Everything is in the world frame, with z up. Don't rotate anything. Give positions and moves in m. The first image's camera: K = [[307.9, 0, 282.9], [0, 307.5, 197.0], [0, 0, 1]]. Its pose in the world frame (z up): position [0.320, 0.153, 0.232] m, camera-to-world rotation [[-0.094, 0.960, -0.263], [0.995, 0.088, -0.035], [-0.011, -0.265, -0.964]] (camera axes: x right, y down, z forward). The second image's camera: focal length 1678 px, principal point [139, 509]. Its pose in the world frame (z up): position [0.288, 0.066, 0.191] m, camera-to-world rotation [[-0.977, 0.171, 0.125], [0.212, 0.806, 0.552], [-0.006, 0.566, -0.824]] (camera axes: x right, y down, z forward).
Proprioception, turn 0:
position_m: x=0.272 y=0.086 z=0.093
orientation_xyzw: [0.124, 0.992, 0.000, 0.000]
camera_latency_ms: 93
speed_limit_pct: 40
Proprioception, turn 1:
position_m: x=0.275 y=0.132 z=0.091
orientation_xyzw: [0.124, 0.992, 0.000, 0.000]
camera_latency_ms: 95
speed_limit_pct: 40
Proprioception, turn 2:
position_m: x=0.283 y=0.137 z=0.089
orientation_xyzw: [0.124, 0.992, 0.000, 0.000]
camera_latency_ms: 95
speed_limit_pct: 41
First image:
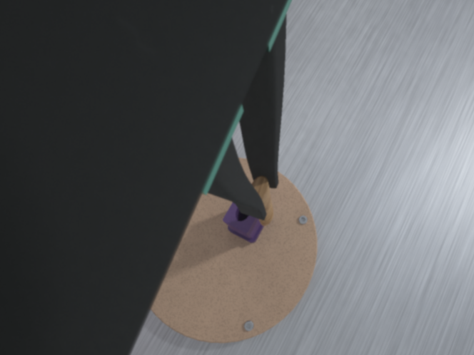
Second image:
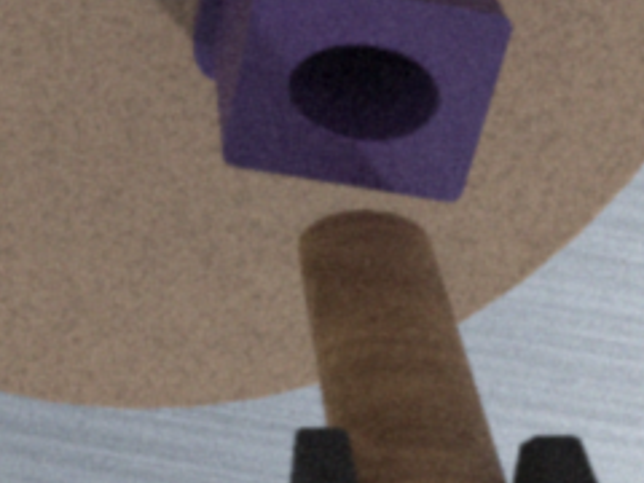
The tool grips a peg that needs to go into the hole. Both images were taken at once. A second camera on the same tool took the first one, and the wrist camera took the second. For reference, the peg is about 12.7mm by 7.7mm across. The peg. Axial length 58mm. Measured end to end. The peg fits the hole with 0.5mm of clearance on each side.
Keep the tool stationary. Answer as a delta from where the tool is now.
x=0.000 y=0.000 z=0.000

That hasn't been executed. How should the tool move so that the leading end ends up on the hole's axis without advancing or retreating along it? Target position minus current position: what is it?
x=-0.002 y=-0.015 z=0.000
